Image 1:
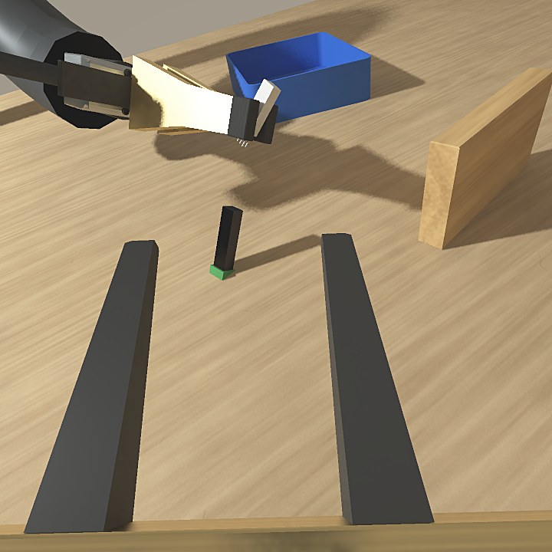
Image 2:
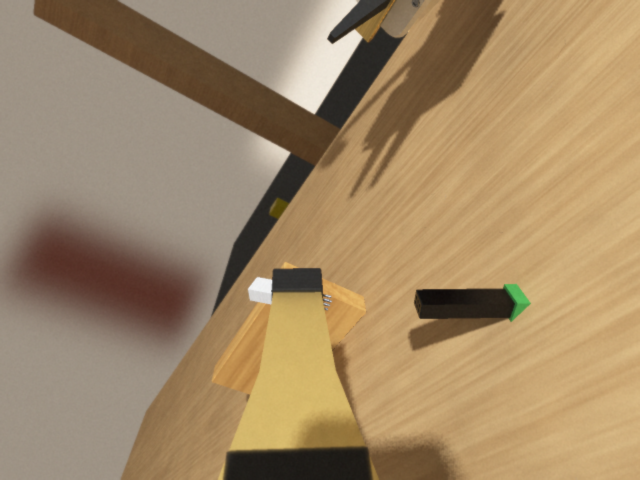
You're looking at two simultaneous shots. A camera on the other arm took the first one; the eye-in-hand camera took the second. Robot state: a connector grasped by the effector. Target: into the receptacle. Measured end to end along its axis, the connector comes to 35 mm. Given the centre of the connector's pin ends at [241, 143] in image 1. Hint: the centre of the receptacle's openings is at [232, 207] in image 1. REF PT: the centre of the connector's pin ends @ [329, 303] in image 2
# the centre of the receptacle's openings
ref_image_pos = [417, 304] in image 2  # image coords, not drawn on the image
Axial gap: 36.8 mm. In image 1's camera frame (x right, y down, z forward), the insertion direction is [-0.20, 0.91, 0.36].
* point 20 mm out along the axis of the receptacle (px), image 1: [238, 174]
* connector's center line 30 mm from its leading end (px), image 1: [267, 93]
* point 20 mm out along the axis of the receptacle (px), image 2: [369, 304]
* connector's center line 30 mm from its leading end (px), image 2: [263, 290]
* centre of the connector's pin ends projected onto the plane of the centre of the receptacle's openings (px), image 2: [418, 301]
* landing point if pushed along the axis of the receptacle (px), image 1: [231, 207]

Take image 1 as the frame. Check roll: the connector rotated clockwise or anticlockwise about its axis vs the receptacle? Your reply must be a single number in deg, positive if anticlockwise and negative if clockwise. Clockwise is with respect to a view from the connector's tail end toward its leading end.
-1

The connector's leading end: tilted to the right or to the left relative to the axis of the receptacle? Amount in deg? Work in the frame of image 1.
left, 18°

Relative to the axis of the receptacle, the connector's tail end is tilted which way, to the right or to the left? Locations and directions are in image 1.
right

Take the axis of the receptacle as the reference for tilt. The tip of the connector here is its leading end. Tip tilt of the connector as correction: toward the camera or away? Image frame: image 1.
As correction, the tip should be tilted 14° toward the camera.

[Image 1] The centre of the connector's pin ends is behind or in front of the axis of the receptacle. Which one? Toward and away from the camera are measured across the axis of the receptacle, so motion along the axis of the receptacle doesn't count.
in front

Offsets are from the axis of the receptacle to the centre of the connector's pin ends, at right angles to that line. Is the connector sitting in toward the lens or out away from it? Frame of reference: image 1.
in

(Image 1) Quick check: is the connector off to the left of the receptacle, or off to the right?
It's off to the left.

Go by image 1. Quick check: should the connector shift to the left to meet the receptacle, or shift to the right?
It should shift to the right.
